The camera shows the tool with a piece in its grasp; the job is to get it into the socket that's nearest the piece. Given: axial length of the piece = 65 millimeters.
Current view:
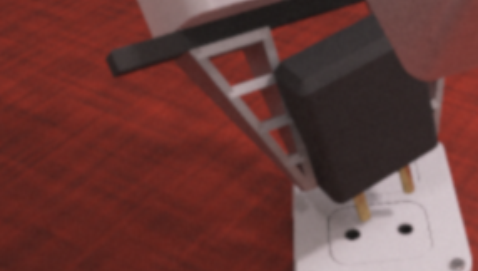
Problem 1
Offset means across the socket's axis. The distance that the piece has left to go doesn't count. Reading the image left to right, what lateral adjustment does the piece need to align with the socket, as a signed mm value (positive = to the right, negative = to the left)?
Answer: -4 mm
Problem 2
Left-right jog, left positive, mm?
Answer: 4 mm
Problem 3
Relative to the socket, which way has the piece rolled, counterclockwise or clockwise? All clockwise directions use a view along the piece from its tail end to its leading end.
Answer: counterclockwise
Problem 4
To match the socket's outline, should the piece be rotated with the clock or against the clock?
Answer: with
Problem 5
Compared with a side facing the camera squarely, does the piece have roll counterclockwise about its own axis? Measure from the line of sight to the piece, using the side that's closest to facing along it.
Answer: yes
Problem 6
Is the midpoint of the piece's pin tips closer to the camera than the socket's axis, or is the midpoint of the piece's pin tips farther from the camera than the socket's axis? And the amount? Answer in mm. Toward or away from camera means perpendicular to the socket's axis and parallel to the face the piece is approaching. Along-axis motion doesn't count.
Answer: 4 mm farther
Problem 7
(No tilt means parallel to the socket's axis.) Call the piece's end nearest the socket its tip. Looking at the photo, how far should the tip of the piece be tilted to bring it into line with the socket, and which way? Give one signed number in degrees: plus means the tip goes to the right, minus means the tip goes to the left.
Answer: -8.4°
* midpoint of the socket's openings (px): (379, 231)
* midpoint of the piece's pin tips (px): (387, 204)
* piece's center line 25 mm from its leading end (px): (373, 150)
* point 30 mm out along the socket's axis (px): (374, 168)
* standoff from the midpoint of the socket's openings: 9 mm
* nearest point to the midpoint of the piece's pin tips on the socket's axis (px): (377, 213)
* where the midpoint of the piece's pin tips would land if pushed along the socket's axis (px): (388, 223)
